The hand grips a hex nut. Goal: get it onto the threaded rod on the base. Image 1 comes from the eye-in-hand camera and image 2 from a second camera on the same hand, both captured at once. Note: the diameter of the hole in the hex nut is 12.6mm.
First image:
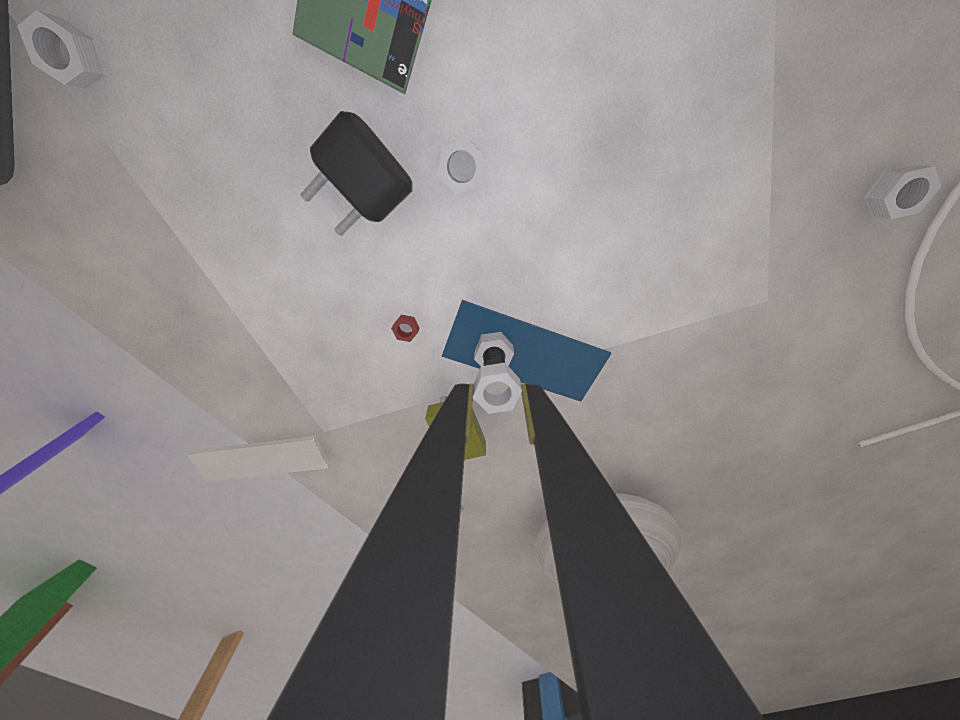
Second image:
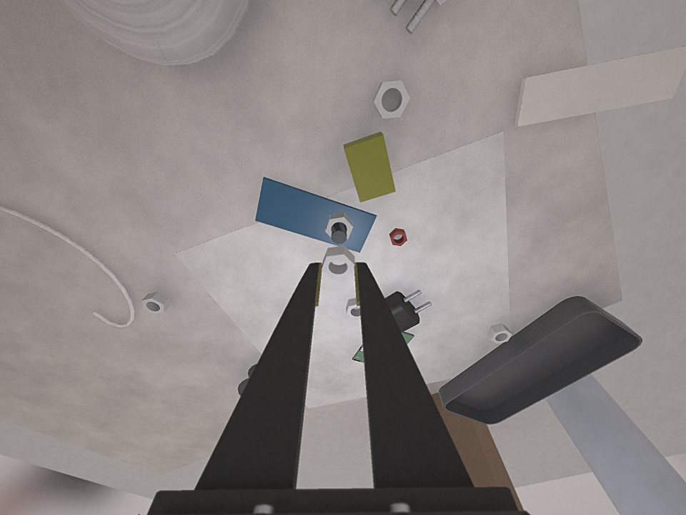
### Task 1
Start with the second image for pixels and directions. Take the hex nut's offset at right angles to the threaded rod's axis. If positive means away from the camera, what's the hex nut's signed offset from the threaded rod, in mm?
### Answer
+5 mm
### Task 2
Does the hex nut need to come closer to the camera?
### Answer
Yes.
